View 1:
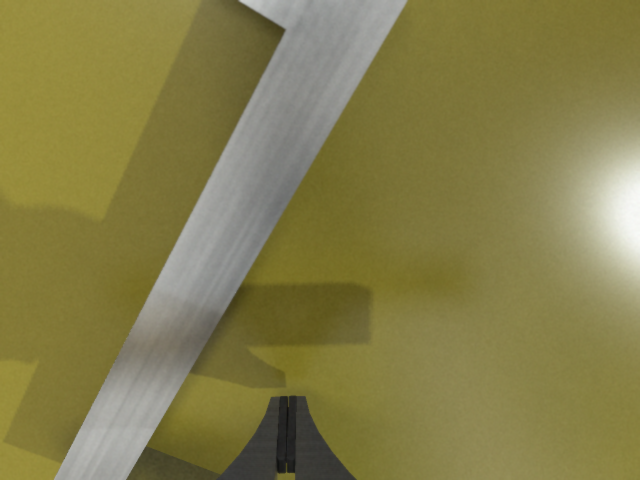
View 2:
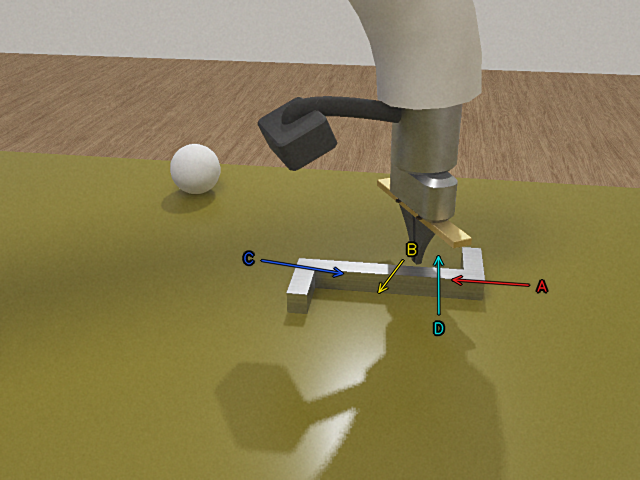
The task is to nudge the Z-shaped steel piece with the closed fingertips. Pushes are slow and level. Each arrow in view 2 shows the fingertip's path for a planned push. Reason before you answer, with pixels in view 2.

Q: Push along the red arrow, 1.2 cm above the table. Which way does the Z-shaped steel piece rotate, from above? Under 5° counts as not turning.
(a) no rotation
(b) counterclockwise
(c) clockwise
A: Center of mass: (388, 278)
Path: (528, 285) to (453, 279)
Looking along the push, its line passes 0.1 cm right of the center of mass.
That leaves almost no lever to turn it.
Answer: a
